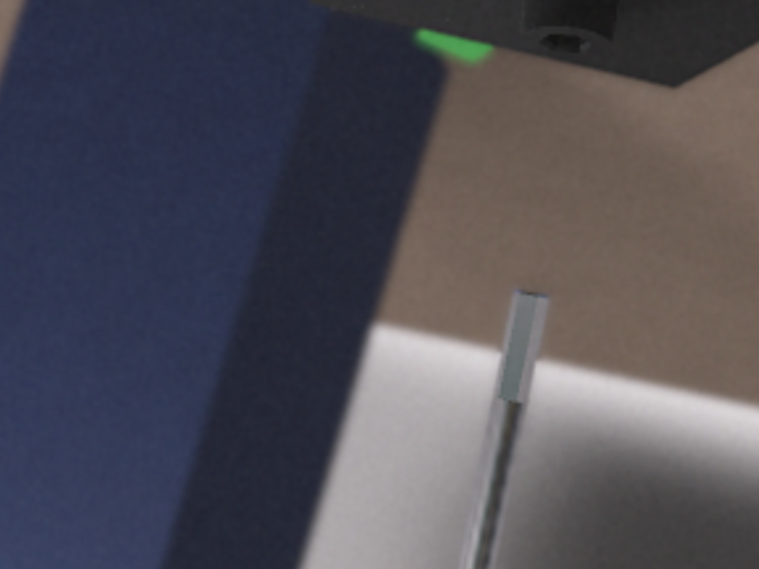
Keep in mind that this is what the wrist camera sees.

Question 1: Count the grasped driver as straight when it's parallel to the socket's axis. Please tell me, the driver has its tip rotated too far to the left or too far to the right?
Too far to the right.

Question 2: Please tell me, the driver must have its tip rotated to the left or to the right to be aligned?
To the left.

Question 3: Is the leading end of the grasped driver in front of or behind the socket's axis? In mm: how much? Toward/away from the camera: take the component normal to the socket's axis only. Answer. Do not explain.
behind, 0.2 mm

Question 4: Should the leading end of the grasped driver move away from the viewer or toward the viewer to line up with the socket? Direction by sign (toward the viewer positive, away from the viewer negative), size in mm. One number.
0.2

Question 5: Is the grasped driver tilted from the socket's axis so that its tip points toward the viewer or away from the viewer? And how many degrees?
toward, 13.3°

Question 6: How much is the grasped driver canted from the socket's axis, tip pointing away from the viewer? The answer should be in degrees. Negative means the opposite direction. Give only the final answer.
-13.3

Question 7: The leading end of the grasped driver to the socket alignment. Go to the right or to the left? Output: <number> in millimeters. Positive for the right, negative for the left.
0.1

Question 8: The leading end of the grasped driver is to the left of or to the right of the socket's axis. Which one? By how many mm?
left, 0.1 mm

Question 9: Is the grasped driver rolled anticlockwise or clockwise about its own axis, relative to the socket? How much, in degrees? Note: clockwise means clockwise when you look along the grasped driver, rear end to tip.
Unclear from this view: probably between 13.0° clockwise and 20.0° anticlockwise. I'd look again from closer, or from another side.

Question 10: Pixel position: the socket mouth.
(565, 43)

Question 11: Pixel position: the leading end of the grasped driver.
(532, 292)

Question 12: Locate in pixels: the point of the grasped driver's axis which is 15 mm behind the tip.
(499, 450)

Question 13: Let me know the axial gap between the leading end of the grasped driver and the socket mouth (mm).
23.1 mm

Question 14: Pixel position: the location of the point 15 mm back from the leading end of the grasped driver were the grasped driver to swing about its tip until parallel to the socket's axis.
(510, 454)

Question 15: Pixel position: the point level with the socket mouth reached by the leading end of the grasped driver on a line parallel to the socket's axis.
(564, 44)
